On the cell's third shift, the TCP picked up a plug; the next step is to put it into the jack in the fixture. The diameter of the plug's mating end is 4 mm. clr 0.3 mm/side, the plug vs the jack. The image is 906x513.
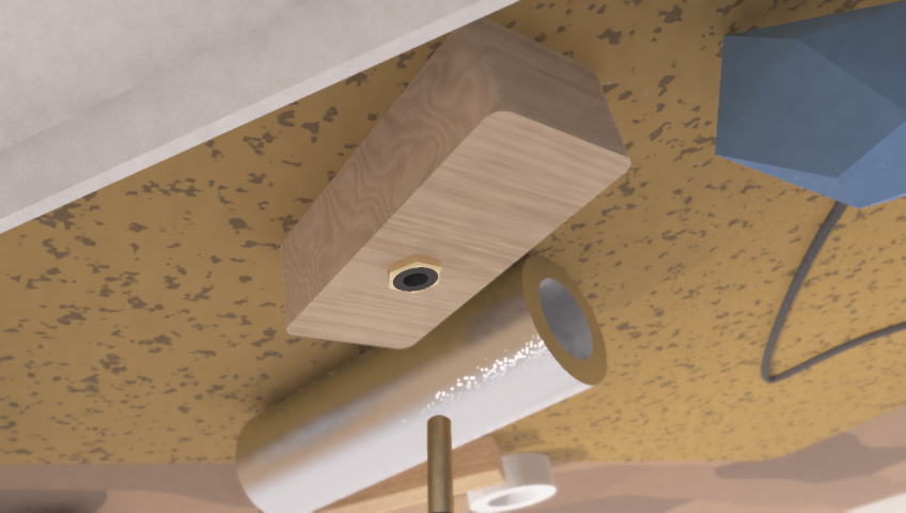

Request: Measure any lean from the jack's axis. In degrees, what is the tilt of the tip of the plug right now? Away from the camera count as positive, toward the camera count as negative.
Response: +15°
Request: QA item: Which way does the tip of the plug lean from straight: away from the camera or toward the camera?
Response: The tip leans 15° away from the camera.
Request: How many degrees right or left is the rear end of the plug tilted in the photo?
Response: 7° left.
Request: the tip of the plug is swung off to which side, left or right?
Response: right
